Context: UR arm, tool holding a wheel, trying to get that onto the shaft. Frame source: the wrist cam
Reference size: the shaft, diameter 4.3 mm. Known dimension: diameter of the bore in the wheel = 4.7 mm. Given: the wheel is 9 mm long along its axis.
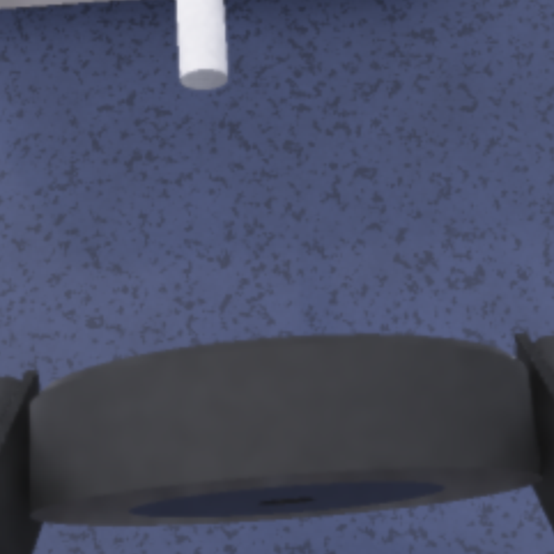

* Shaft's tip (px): (204, 79)
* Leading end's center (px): (279, 388)
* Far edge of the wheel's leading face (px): (276, 424)
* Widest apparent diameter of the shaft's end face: 48 px
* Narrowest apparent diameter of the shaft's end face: 21 px
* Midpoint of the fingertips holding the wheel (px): (281, 413)
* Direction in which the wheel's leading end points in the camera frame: [-0.07, -0.95, 0.32]
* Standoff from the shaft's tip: 27.8 mm
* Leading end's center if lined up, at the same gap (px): (221, 387)
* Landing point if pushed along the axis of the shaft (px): (257, 86)
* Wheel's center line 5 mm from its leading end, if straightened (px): (283, 448)

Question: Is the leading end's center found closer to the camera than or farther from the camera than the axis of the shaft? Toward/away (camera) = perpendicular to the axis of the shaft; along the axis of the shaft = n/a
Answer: Farther

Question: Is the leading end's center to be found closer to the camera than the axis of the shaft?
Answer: No

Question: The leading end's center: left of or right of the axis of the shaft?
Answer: Right

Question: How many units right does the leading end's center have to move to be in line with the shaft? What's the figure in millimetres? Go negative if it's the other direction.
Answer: -4.8
